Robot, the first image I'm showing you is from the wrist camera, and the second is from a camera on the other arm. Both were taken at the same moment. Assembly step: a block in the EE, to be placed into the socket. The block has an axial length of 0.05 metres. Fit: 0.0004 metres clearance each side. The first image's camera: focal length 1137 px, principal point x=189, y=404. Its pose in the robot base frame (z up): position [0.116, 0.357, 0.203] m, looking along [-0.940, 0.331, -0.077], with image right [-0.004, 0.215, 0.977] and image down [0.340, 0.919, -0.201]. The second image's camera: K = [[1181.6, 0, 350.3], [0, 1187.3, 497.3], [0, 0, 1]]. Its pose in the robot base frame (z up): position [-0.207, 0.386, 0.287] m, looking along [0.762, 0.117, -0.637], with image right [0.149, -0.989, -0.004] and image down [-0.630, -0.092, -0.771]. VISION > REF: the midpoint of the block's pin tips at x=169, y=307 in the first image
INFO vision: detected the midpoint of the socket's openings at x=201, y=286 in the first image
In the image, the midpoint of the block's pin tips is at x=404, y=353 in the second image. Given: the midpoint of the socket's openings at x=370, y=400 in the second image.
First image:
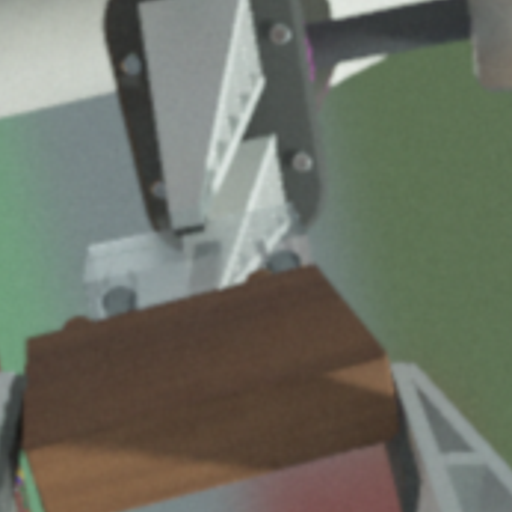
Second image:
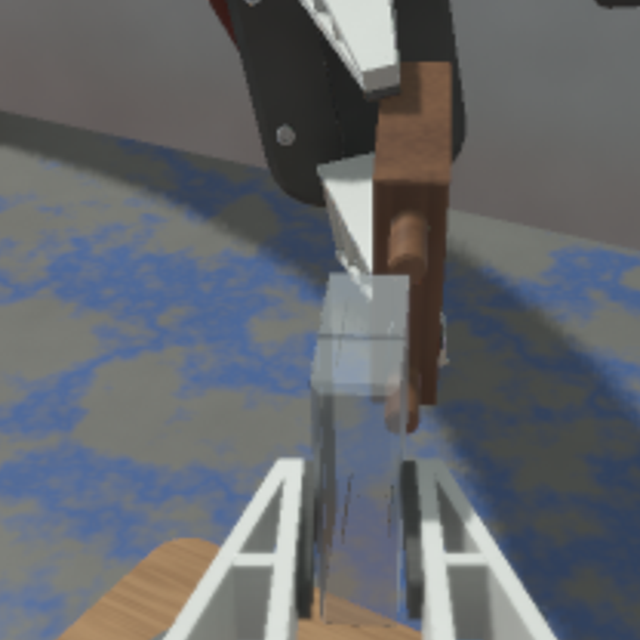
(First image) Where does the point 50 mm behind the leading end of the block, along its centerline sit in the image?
x=216, y=444

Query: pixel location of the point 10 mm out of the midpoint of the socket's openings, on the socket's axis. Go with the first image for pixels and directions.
x=204, y=304

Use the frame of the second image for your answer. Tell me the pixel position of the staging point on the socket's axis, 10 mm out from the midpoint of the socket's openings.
x=375, y=358

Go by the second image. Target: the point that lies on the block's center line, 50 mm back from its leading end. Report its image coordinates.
x=413, y=176

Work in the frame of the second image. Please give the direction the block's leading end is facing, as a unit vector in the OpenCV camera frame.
[-0.06, 0.72, -0.69]

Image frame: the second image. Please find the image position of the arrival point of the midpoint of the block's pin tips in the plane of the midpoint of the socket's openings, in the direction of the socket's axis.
x=397, y=432

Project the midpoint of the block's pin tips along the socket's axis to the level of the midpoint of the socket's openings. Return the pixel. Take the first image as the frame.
x=166, y=272

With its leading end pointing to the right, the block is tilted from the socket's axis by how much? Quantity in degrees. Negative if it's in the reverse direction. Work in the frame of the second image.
+1

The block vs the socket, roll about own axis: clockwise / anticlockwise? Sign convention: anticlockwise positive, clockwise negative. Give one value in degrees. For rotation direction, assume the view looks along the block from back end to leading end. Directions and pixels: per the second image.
+1

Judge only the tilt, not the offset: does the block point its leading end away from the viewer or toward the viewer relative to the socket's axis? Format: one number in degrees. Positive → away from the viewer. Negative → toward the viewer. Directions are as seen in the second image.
+5

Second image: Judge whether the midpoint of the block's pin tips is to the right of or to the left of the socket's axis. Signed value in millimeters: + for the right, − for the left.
+4

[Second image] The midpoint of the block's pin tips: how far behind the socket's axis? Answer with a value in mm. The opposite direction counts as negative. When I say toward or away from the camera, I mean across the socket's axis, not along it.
+5

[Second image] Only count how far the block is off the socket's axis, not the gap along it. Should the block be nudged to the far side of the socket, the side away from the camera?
No

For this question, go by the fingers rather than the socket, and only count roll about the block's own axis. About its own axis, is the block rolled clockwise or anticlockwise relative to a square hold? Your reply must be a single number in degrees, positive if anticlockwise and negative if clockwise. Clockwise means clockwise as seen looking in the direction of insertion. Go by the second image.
+11

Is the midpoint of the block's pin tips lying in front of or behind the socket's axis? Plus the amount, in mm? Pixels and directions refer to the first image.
in front, 3 mm
